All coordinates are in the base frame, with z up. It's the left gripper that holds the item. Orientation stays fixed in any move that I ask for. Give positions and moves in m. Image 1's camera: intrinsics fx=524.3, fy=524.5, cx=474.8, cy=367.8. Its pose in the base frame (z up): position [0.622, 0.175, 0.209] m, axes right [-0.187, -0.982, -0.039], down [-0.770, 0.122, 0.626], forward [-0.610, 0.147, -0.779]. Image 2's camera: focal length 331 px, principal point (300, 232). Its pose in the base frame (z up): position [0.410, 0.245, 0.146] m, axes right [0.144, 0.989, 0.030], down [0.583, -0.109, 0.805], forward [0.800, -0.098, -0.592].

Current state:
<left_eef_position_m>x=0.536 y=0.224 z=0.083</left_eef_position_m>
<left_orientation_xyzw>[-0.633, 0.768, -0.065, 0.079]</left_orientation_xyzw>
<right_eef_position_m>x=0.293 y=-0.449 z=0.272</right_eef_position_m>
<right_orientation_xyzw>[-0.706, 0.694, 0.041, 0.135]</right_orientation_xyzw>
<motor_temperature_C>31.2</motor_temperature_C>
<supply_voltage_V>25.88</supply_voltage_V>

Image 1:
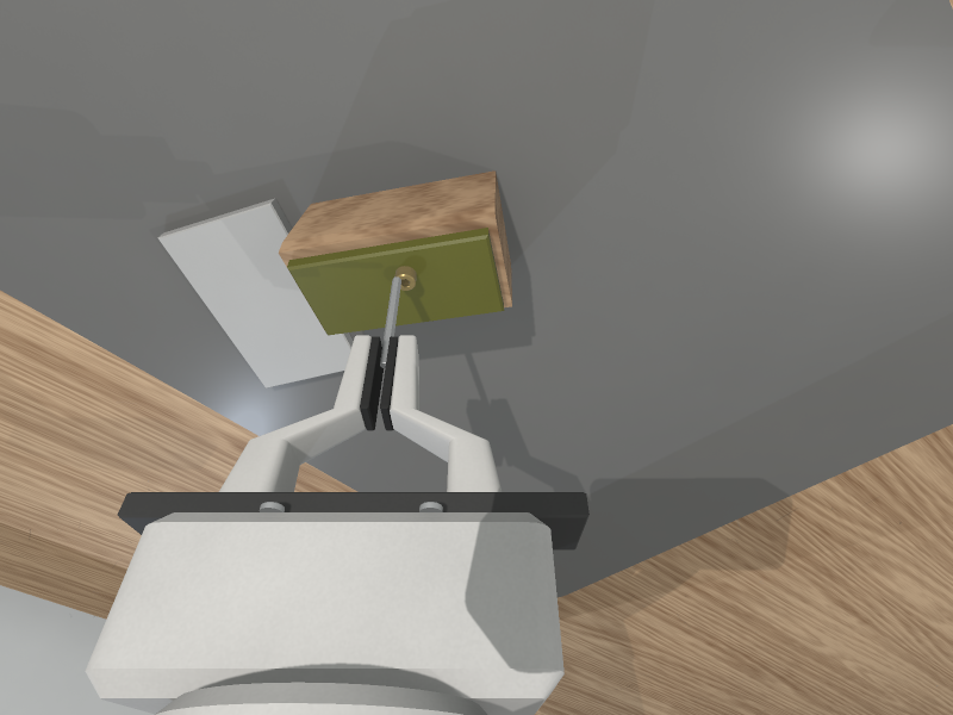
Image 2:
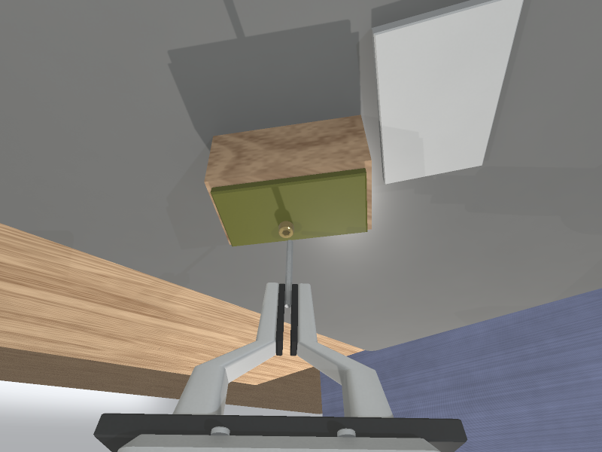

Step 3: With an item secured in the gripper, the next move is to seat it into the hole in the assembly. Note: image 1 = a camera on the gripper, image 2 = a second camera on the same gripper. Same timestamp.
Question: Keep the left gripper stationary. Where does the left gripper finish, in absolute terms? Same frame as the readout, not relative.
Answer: x=0.536 y=0.224 z=0.083
